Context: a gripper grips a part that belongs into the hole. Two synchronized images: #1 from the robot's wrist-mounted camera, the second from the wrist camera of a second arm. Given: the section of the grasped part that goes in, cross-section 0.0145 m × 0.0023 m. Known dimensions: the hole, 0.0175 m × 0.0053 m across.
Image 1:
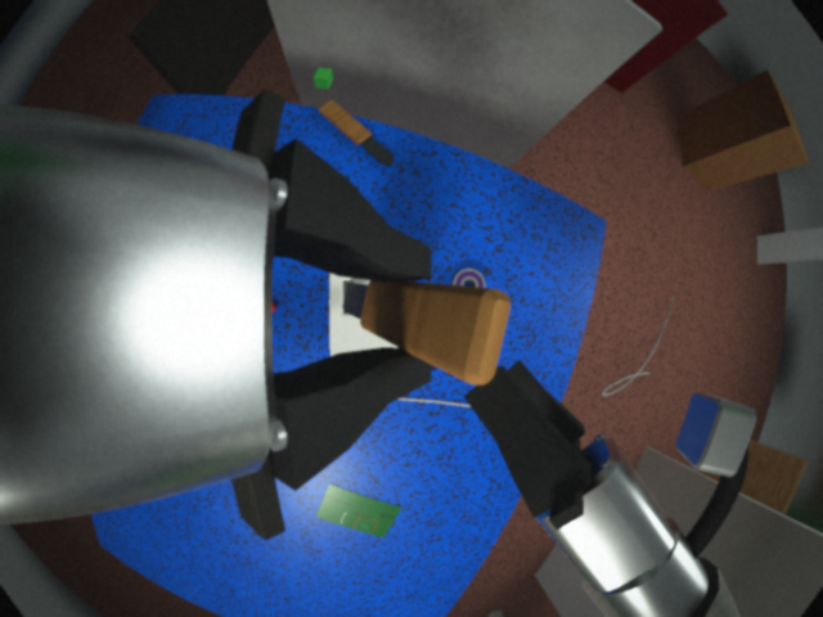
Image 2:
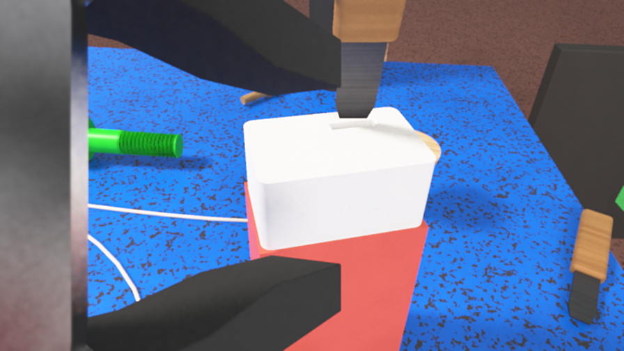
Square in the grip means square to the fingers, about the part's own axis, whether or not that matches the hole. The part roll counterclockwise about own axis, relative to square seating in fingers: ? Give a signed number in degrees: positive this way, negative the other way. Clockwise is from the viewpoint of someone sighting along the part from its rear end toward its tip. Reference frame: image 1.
-11

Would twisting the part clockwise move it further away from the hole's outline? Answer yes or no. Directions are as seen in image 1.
Yes

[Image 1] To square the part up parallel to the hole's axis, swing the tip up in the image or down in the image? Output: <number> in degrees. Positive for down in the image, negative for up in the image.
6

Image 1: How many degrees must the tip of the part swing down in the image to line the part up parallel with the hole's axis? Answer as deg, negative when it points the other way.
6

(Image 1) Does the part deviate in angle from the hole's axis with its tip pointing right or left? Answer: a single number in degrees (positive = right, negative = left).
-21

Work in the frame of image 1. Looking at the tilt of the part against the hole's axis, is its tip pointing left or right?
left
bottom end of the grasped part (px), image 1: [345, 296]
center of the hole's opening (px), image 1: [347, 296]
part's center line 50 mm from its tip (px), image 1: [383, 307]
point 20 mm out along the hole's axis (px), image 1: [343, 295]
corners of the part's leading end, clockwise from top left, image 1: [346, 286], [348, 286], [344, 307], [342, 306]
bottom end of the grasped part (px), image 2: [353, 117]
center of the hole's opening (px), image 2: [353, 123]
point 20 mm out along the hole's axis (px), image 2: [357, 74]
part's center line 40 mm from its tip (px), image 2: [364, 35]
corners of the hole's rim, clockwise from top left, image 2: [329, 122], [372, 117], [377, 124], [333, 129]
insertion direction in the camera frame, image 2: [-0.02, 0.80, 0.59]
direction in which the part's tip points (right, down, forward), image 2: [-0.01, 0.52, 0.85]
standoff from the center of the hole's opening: 1.9 mm
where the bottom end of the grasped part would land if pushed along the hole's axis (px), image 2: [352, 121]
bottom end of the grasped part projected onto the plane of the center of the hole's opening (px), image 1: [345, 296]

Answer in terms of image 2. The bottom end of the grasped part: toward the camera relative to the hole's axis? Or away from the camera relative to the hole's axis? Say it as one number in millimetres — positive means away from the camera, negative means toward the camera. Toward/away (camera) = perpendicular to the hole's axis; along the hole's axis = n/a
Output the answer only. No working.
1.0
